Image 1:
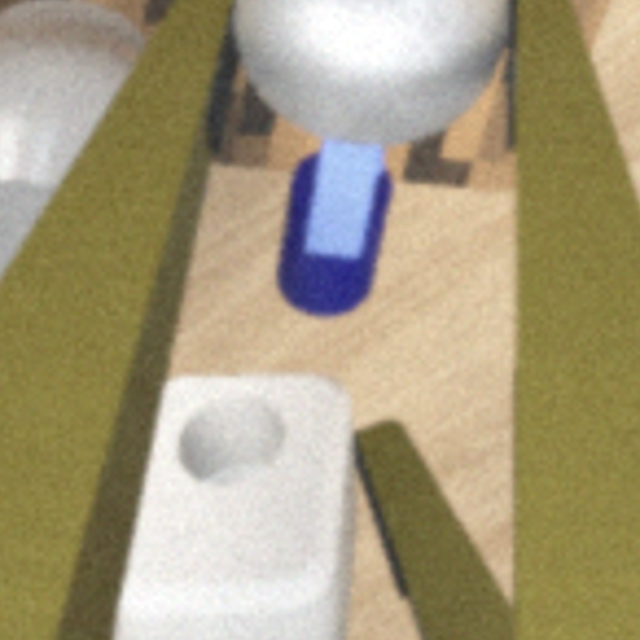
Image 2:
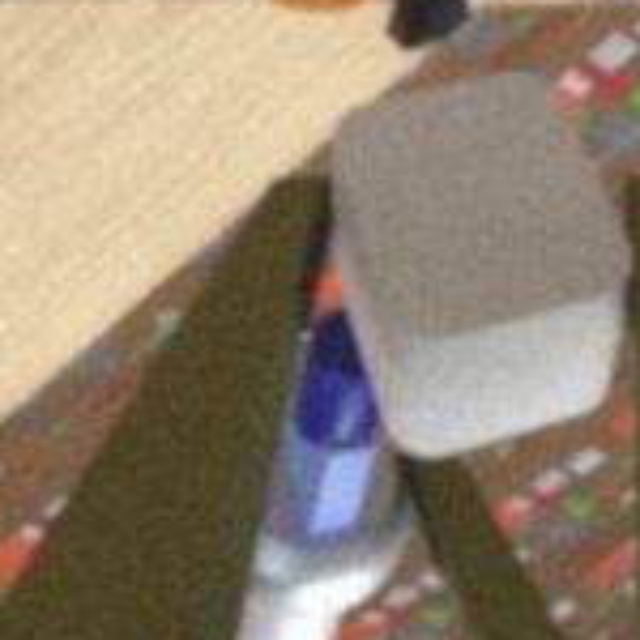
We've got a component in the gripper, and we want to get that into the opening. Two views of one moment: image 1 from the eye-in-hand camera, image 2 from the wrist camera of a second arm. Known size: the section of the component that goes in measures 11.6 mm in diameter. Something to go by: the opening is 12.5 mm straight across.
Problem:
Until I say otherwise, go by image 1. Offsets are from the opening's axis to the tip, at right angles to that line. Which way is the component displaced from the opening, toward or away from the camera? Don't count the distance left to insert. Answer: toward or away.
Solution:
away
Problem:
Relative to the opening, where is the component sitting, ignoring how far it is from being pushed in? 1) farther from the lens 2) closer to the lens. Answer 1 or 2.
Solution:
1
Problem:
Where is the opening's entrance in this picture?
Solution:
(231, 439)
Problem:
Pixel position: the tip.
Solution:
(324, 280)
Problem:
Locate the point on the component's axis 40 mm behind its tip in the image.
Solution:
(373, 20)
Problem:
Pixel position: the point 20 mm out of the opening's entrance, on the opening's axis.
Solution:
(217, 323)
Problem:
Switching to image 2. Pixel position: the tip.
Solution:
(354, 341)
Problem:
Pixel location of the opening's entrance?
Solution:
(463, 293)
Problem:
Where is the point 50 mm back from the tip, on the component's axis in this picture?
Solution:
(299, 545)
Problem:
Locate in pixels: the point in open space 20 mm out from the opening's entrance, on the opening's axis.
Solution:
(457, 384)
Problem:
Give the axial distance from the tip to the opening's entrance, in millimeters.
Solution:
17 mm
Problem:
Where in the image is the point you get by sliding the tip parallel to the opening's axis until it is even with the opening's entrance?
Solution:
(353, 260)
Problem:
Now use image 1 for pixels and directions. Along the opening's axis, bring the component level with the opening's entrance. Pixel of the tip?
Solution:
(331, 379)
